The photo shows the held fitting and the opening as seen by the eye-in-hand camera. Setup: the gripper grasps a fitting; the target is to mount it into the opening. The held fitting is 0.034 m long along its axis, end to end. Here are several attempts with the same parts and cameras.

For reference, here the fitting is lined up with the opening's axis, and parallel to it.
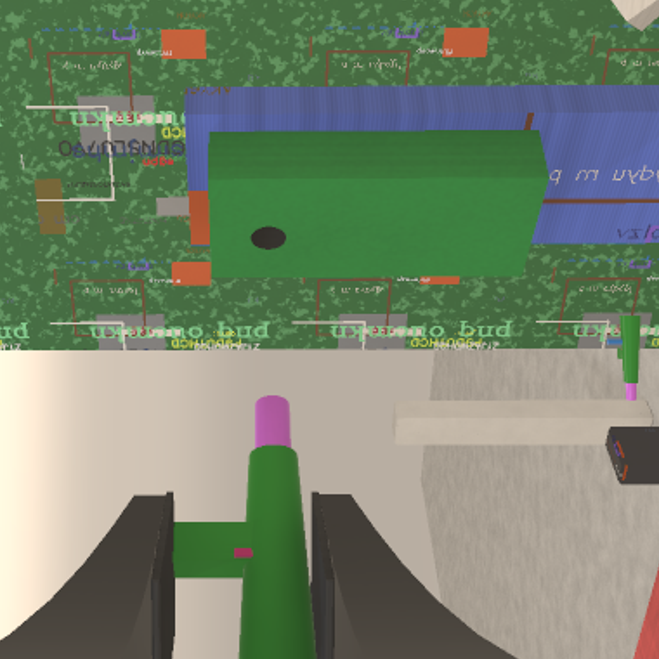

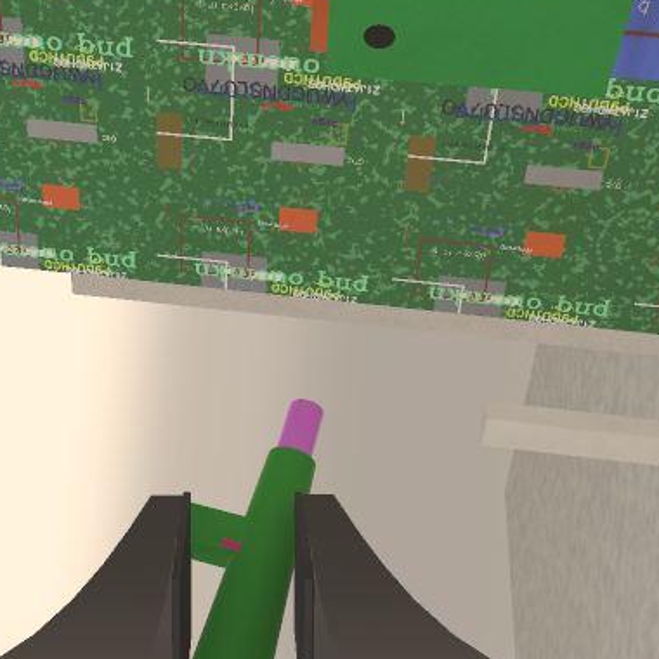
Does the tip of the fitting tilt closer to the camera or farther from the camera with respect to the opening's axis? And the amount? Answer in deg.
0°

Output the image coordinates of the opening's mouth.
(379, 36)

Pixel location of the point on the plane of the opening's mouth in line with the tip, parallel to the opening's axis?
(349, 42)

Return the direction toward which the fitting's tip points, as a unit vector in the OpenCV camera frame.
[0.28, -0.75, 0.59]
